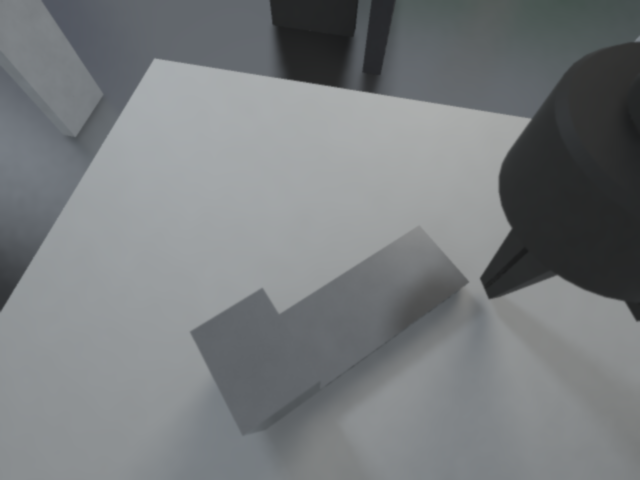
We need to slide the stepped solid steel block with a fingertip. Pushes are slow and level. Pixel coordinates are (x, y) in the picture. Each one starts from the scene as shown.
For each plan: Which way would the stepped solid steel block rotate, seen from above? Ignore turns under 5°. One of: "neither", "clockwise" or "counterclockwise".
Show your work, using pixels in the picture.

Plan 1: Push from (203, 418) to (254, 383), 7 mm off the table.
Center of mass: (311, 337)
Looking along the push, its line passes 1 mm right of the center of mass.
That leaves almost no lever to turn it.
Answer: neither

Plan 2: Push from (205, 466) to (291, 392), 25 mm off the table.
Center of mass: (311, 337)
Looking along the push, its line passes 16 mm right of the center of mass.
Pushing on the right turns it counterclockwise.
Answer: counterclockwise

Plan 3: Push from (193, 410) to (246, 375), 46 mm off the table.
Center of mass: (311, 337)
Looking along the push, its line passes 1 mm right of the center of mass.
That leaves almost no lever to turn it.
Answer: neither

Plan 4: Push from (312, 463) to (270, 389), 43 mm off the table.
Center of mass: (311, 337)
Looking along the push, its line passes 33 mm left of the center of mass.
Pushing on the left turns it clockwise.
Answer: clockwise

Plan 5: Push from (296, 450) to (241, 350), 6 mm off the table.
Center of mass: (311, 337)
Looking along the push, its line passes 40 mm left of the center of mass.
Pushing on the left turns it clockwise.
Answer: clockwise

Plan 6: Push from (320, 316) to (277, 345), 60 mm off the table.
Center of mass: (311, 337)
Looking along the push, its line passes 1 mm right of the center of mass.
That leaves almost no lever to turn it.
Answer: neither

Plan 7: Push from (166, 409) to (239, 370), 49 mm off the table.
Center of mass: (311, 337)
Looking along the push, its line passes 1 mm right of the center of mass.
That leaves almost no lever to turn it.
Answer: neither
